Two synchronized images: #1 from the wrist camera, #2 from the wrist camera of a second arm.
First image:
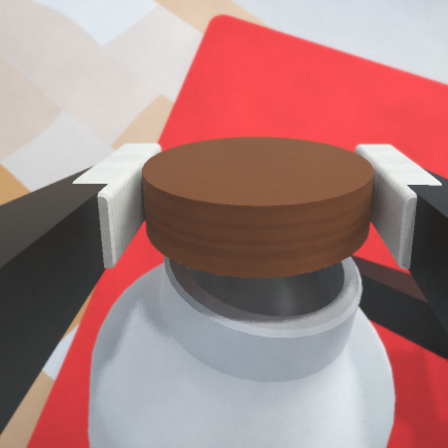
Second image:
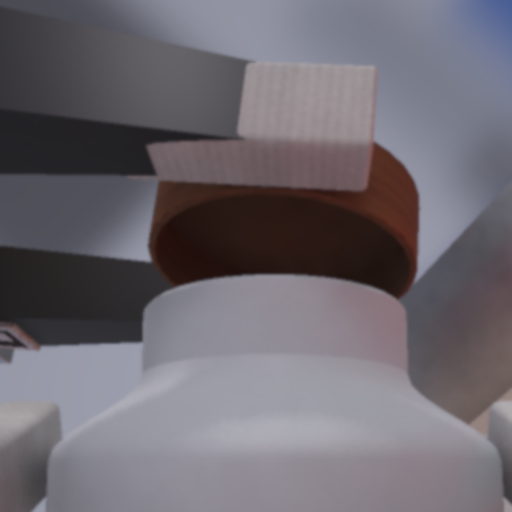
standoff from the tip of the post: 9.9 mm
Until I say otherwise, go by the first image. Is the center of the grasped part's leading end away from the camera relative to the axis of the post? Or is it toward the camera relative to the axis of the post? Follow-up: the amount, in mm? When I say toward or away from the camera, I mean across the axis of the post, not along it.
0.8 mm away
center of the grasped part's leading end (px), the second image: [281, 271]
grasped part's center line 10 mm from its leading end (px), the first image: [258, 177]
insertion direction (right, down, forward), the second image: [0.00, 0.99, -0.12]
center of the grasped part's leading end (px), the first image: [258, 216]
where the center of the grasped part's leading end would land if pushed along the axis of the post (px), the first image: [251, 250]
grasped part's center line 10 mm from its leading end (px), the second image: [286, 227]
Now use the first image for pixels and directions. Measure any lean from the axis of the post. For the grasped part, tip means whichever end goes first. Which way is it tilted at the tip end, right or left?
right
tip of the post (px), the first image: [264, 255]
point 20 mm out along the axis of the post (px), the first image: [279, 183]
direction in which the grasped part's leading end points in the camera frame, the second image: [-0.10, 0.96, -0.27]
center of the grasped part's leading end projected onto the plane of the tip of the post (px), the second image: [281, 320]
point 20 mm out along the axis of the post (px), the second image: [274, 216]
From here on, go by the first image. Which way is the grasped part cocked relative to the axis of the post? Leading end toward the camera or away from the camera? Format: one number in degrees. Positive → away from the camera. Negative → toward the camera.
-4
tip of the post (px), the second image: [274, 315]
